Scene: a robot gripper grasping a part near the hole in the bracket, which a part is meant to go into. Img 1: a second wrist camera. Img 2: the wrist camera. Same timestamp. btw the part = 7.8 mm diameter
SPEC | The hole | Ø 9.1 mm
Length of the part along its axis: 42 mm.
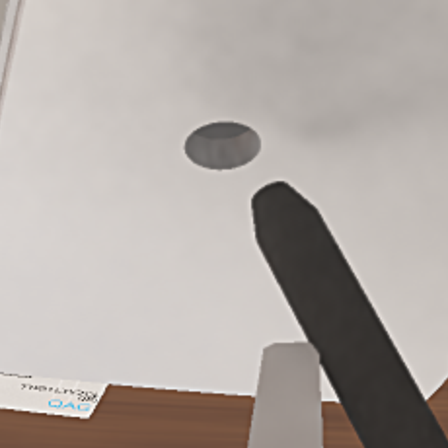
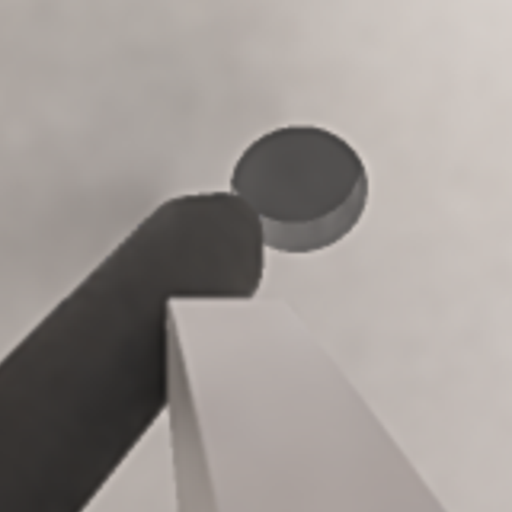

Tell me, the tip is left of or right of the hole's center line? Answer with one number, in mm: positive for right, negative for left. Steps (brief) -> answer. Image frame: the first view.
Tip at (270,195), hole at (222,146)
Gap along the axis ≈ 7.2 mm
Pushed straight in, it lands at (265,145)
Its miss has a component of 42.6 px right
Scale that way ≈ 8.53 px/mm
Offset = 42.6 / 8.53 = 5.0 mm
So: 5.0

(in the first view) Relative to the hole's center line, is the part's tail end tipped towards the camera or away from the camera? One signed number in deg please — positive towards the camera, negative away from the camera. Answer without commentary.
-3

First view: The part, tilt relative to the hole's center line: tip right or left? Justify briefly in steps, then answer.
Tip at (270,195)
30 mm back along its center line: (392,418)
If it were straight, that would be at (294,438)
The difference has a component of 101.0 px right
At about 9.98 px/mm, that's 101.0 / 9.98 = 10.1 mm
Its tail end leans asin(10.1 / 30) = 20° that way, so its tip points left
So: Left

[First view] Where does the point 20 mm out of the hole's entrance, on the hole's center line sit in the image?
(232,292)

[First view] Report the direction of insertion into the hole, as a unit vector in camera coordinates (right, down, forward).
[-0.06, -0.78, 0.62]

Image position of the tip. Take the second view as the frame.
(225,229)

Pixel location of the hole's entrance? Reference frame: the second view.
(299,190)

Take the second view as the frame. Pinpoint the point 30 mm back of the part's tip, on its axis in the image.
(25,451)

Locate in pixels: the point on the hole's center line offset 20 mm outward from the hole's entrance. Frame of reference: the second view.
(320,335)

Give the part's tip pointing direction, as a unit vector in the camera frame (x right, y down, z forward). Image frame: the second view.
[0.37, -0.34, 0.86]

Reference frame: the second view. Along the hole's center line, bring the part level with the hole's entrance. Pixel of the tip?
(222,182)

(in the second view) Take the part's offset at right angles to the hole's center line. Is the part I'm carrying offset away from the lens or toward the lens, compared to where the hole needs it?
It's offset toward the lens.

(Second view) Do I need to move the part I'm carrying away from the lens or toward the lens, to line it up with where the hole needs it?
I need to move it away from the lens.

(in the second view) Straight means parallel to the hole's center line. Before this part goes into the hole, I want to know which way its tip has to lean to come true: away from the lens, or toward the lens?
Toward the lens

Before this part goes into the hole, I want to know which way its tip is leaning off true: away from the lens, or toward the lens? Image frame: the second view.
Away from the lens
